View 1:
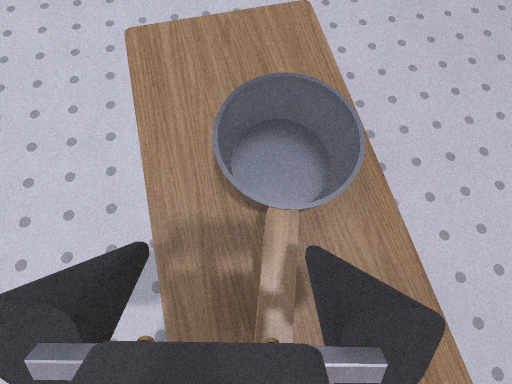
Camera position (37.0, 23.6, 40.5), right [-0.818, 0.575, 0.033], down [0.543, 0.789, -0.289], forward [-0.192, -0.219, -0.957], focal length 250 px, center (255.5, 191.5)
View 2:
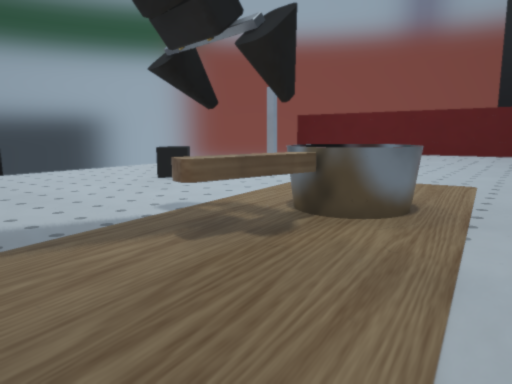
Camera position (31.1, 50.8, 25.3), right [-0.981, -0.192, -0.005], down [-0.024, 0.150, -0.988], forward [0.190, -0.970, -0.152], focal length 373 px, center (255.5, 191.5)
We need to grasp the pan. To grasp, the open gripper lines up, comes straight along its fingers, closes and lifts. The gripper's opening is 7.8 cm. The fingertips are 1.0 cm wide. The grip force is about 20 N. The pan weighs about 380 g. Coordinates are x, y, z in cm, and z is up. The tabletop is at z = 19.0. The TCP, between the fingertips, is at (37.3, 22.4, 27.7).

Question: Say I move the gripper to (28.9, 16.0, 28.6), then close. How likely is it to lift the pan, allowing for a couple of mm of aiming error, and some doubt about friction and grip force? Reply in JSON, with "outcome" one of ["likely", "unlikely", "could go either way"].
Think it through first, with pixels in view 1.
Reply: Open fingertips: (219, 70) and (352, 75)
Their height above the table: 9.6 cm
Way in: clear.
Between the pads: nothing. They close 5.2 cm short of it.
Answer: {"outcome": "unlikely"}
